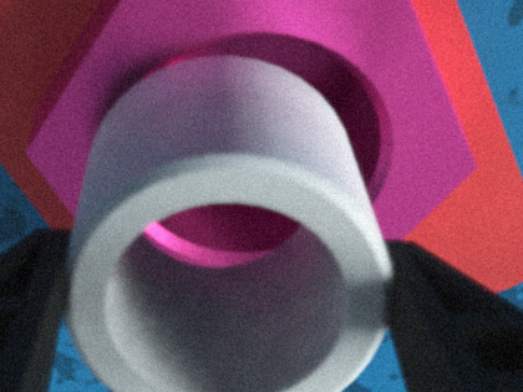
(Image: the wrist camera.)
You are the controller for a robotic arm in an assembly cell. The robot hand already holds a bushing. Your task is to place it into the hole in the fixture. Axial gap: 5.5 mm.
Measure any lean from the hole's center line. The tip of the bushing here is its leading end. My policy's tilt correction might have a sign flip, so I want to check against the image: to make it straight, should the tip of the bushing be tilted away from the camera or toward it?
The tip should be tilted toward the camera.

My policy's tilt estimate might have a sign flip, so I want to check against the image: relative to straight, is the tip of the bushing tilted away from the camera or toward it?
The tip is tilted away from the camera.

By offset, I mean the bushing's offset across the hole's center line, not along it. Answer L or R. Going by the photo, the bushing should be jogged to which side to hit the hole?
R

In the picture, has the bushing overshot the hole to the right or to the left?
It has overshot to the left.
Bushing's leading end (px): (218, 184)
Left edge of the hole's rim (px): (120, 168)
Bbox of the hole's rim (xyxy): [120, 42, 382, 258]
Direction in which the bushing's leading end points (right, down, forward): [0.06, -0.52, 0.85]
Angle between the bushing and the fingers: 4 degrees
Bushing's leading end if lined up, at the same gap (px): (250, 183)
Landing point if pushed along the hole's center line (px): (217, 161)
